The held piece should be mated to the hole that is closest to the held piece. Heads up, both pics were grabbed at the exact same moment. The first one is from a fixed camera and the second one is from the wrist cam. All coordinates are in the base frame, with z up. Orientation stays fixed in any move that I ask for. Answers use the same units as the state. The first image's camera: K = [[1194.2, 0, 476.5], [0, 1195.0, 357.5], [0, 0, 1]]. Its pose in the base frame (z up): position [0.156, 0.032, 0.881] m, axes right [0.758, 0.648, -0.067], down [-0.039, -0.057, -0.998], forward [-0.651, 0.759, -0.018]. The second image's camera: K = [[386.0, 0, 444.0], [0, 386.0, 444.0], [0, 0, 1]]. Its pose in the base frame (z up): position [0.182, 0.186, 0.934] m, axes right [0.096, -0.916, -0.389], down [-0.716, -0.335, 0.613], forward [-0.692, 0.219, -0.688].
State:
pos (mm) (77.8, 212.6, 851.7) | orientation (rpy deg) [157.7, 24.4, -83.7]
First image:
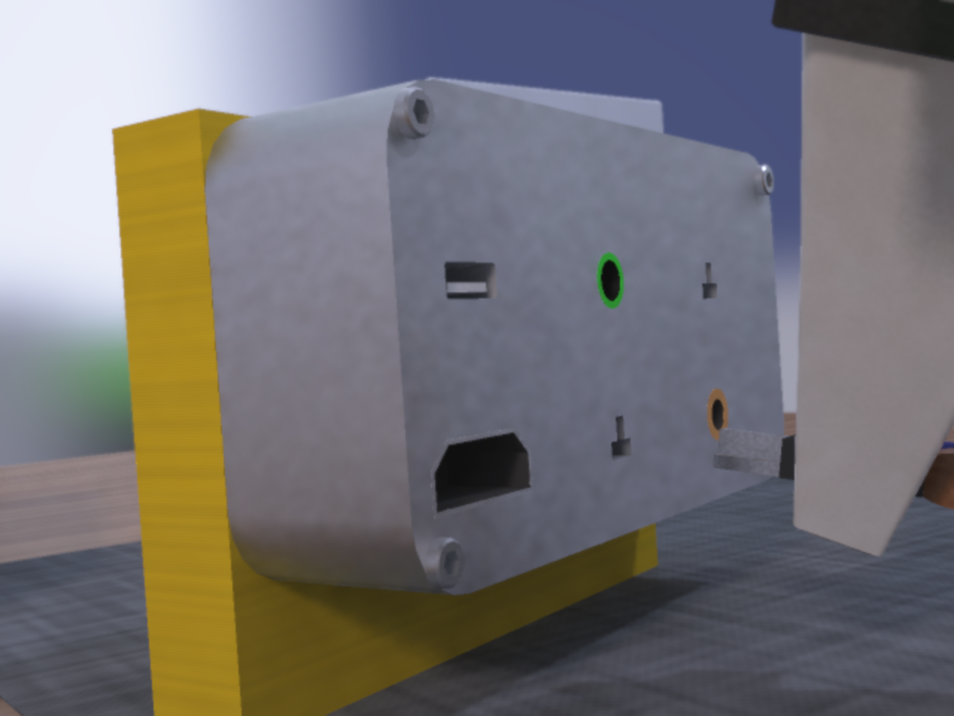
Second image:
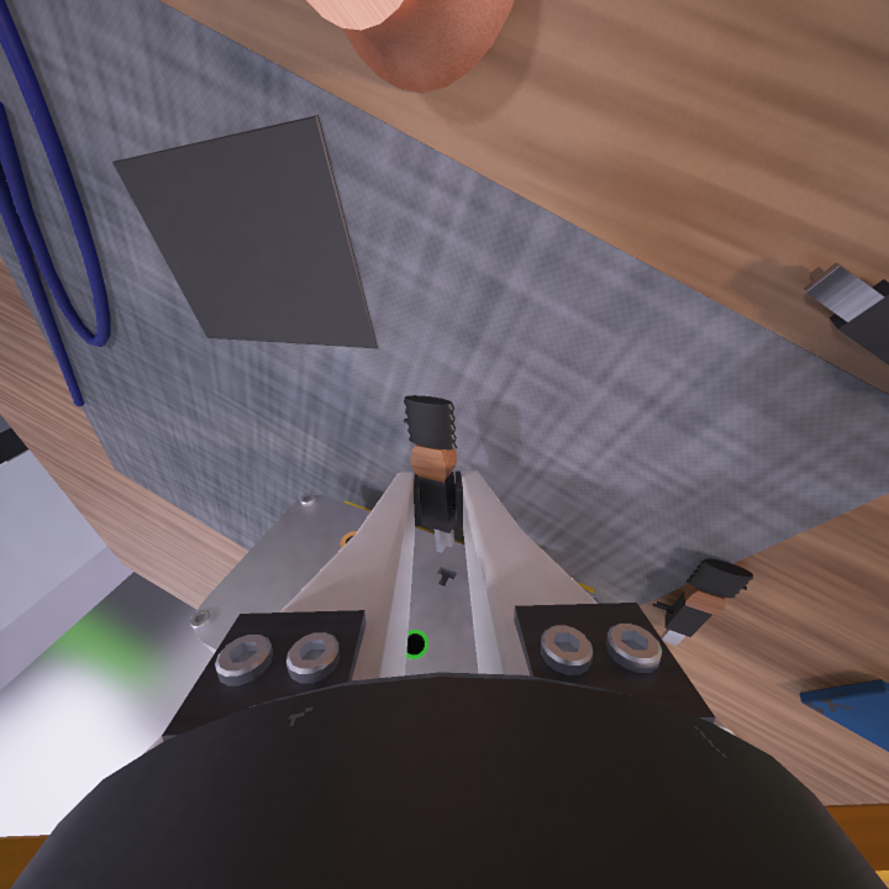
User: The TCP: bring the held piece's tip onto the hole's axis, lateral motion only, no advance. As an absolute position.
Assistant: (78.0, 211.1, 853.7)
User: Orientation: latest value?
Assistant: [157.7, 24.4, -83.7]
